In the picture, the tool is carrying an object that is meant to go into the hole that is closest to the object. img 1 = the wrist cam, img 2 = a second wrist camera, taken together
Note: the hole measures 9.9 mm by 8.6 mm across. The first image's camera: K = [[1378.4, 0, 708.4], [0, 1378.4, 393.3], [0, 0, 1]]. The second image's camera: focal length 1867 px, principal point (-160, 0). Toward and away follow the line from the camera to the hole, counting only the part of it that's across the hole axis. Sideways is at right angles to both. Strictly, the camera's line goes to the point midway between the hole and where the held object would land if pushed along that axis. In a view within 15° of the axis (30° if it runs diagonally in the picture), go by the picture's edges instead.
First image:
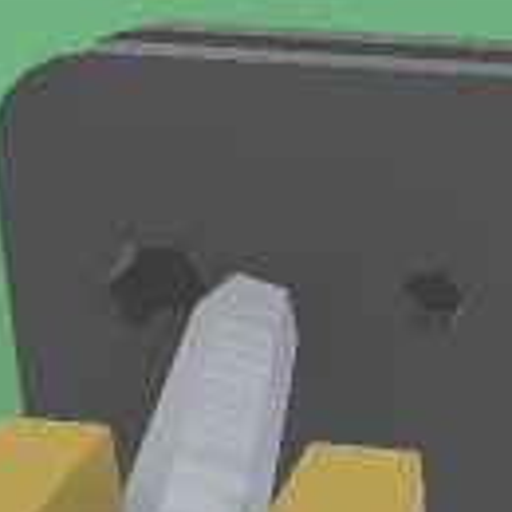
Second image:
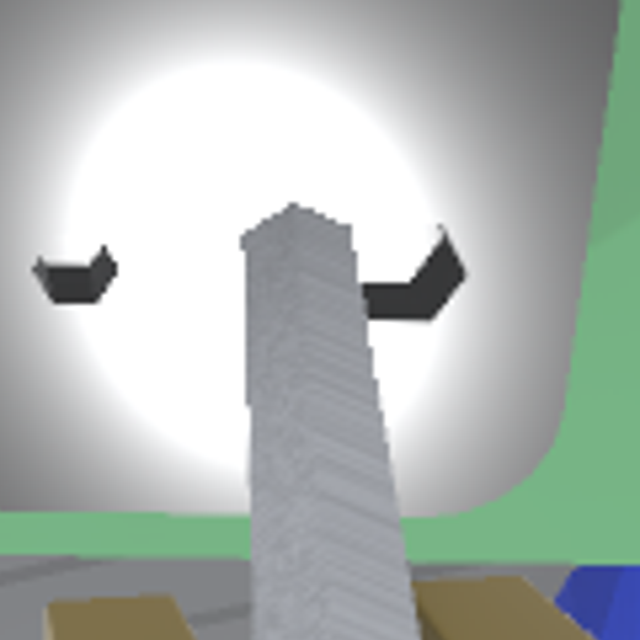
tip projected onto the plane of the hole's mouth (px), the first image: (251, 315)
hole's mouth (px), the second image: (403, 273)
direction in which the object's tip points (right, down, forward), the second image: [0.19, -0.31, 0.93]

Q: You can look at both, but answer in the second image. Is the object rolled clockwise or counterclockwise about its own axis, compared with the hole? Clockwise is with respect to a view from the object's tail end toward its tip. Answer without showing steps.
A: clockwise
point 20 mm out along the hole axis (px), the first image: (79, 367)
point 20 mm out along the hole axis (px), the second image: (480, 410)
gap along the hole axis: 1 mm
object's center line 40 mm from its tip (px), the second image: (329, 569)
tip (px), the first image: (247, 320)
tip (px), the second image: (298, 257)

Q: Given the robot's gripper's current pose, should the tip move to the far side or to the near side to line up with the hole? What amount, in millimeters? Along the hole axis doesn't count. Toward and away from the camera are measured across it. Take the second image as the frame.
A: far side, 6 mm
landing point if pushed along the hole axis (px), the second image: (294, 248)

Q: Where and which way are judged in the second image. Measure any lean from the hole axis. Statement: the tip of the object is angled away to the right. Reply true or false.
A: true

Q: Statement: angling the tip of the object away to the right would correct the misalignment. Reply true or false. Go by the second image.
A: false

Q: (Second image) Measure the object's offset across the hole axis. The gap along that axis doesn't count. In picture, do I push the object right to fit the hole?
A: Yes

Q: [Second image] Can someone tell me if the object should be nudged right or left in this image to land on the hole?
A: It should be nudged right.
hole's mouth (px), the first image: (157, 291)
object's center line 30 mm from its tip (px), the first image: (211, 455)

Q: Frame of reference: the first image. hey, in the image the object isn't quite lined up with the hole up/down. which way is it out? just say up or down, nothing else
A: down
